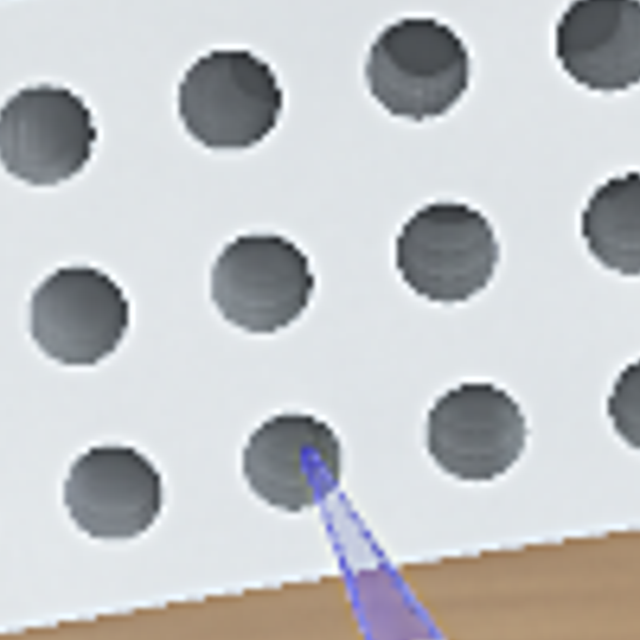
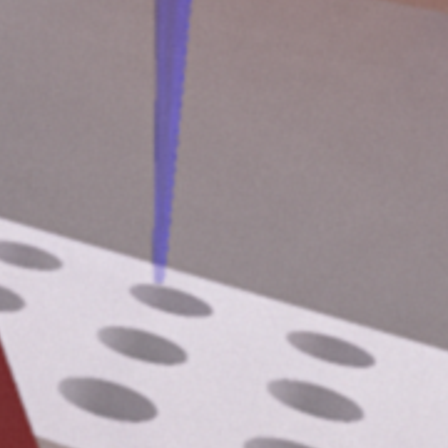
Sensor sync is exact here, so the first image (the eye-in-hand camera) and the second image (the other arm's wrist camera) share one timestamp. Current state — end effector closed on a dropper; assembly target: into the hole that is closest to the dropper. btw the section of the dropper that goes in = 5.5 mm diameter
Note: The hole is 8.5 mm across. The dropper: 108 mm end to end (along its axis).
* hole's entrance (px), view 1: [293, 462]
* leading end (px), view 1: [306, 451]
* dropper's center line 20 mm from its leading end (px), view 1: [344, 526]
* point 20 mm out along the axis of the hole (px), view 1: [278, 517]
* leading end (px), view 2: [158, 281]
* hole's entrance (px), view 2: [170, 300]
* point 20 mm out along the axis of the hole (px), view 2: [214, 110]
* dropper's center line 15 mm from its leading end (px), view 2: [166, 132]
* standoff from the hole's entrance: 1.8 mm
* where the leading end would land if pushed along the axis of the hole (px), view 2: [154, 299]
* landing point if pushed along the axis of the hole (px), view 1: [307, 447]
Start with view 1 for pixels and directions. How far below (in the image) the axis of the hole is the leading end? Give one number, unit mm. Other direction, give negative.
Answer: -1.3
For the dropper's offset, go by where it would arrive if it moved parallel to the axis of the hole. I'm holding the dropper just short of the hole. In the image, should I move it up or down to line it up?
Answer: down
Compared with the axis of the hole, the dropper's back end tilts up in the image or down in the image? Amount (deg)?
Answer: 5.3° down
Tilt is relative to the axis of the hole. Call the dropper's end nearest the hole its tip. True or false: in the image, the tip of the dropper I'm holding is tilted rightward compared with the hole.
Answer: False
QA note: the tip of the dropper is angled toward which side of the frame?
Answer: Left
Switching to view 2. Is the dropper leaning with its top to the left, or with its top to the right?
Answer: Top to the left
